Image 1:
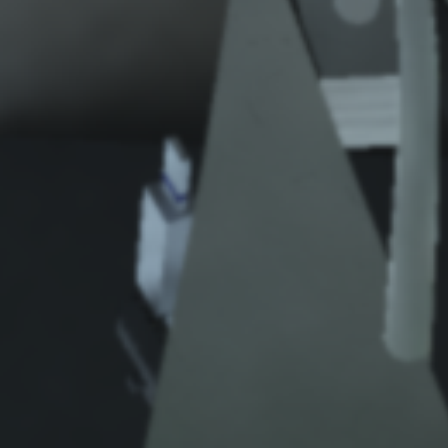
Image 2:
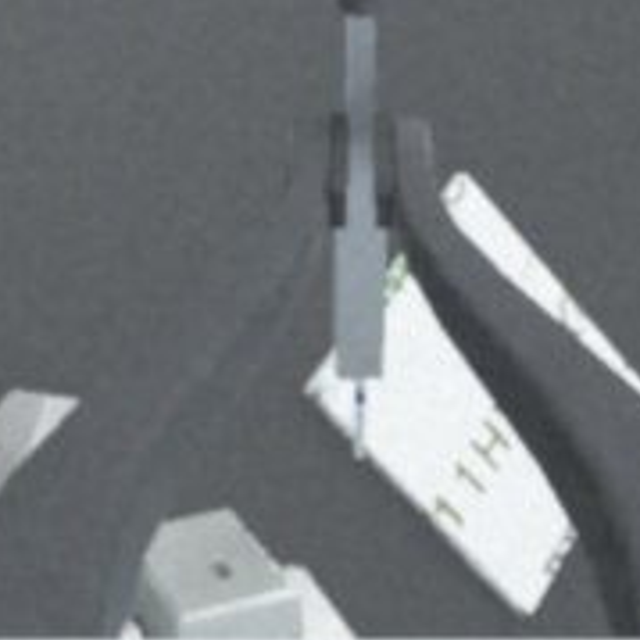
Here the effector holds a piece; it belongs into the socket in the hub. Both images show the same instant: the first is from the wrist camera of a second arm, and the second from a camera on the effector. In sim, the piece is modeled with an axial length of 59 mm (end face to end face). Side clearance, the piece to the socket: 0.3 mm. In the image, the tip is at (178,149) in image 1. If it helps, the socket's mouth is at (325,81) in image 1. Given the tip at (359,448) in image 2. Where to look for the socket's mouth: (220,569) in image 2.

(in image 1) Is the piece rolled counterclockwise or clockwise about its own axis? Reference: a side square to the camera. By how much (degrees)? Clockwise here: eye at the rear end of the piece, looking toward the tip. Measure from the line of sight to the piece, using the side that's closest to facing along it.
Can't tell exactly from this view: probably between 54° clockwise and 27° clockwise. I'd look again from closer, or from another side.
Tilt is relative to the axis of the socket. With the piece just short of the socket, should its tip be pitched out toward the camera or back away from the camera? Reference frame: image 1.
Out toward the camera
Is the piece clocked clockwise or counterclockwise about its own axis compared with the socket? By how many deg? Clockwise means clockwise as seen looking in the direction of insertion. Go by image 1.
Can't tell exactly from this view: probably between 27° clockwise and 0°. I'd look again from closer, or from another side.
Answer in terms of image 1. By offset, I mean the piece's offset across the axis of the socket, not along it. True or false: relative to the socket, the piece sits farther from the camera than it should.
False
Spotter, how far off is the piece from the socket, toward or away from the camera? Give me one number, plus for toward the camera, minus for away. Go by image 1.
+8.2 mm
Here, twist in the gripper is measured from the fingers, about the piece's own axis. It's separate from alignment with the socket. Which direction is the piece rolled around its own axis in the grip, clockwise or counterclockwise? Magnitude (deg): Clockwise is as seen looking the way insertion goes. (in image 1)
Hard to tell from this view: probably between 21° clockwise and 7° counterclockwise. A closer look or another angle would help.
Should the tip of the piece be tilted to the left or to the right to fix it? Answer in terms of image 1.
The tip should be tilted to the right.
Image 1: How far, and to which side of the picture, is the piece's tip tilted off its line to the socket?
5° to the left
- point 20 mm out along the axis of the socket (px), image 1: (295,160)
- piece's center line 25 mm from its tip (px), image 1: (166,266)
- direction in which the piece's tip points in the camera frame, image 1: [0.03, -0.73, -0.69]
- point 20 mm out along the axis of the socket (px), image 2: (205,386)
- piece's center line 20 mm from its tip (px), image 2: (359,276)
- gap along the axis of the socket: 10.8 mm
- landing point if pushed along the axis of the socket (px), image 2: (365,543)
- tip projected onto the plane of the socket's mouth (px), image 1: (188,105)
